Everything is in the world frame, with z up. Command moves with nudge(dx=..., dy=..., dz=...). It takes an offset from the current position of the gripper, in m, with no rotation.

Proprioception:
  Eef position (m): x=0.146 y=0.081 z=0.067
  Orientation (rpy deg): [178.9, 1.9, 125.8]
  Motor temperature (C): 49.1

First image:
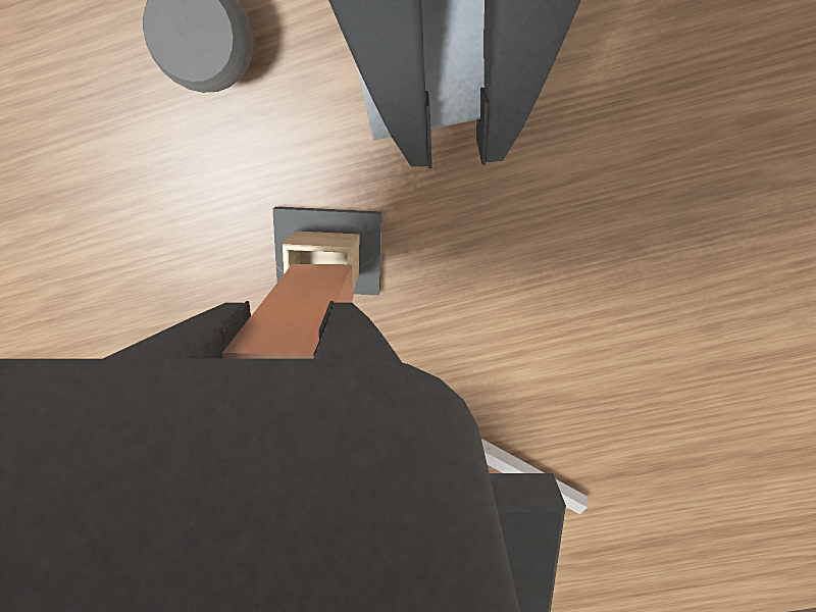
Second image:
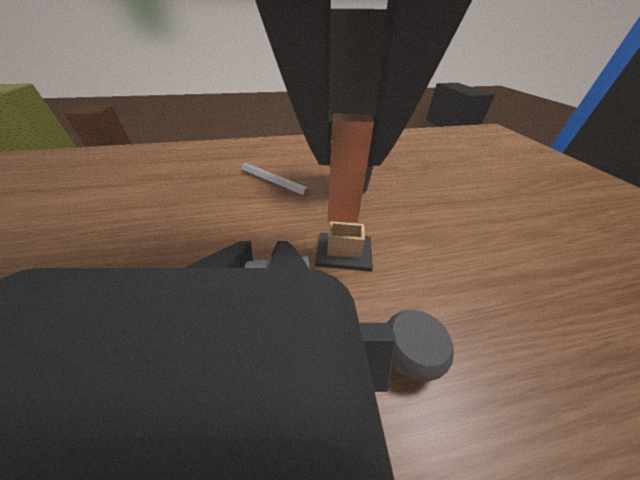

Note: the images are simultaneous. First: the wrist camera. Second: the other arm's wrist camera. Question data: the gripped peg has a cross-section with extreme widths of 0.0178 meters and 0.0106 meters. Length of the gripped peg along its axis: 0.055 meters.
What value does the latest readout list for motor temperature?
49.1 C
